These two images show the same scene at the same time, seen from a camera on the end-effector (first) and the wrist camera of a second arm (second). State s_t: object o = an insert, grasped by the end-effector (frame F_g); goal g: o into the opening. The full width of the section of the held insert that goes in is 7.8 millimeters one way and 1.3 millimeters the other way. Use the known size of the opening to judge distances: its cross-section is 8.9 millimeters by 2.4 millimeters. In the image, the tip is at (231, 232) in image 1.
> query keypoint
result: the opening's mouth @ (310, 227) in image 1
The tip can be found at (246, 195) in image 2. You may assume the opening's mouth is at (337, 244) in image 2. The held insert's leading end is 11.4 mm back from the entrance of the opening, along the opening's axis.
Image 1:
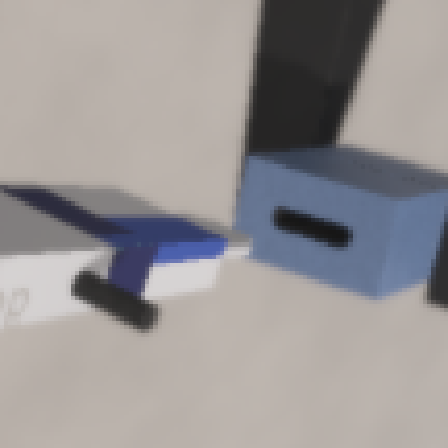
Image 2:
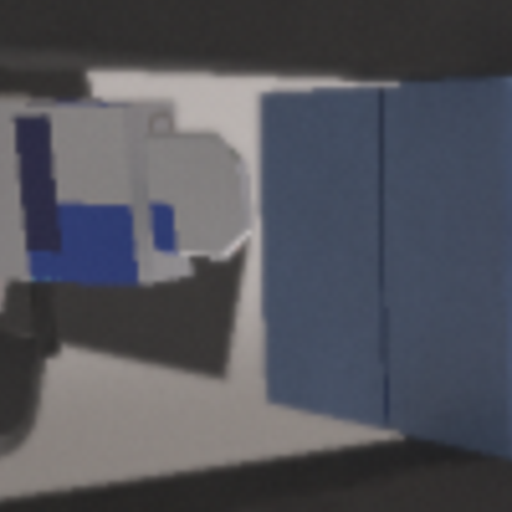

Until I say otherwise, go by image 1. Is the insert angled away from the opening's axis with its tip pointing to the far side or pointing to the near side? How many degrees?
Far side, 2°
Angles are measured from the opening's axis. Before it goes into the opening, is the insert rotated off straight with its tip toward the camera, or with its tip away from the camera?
It's rotated with its tip away from the camera.
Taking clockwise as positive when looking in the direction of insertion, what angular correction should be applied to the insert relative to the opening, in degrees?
-6°
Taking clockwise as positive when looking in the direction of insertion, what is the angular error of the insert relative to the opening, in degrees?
6°
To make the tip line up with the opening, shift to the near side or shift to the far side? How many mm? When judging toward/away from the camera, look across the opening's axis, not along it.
Near side, 2.2 mm
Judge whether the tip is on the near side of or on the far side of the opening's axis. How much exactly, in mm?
Far side, 2.2 mm
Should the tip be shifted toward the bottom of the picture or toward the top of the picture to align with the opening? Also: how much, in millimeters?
Down, 1.2 mm
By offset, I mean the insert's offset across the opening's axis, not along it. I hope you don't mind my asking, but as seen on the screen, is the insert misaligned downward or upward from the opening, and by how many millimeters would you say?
Upward, 1.2 mm
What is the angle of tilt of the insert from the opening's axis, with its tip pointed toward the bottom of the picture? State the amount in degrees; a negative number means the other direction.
+4
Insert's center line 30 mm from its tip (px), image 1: (34, 244)
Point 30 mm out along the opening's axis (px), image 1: (141, 267)
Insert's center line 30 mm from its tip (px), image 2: (45, 188)
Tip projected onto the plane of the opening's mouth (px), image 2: (336, 199)
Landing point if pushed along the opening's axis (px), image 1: (288, 220)
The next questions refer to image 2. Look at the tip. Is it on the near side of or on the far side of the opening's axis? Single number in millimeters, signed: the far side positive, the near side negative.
-0.2
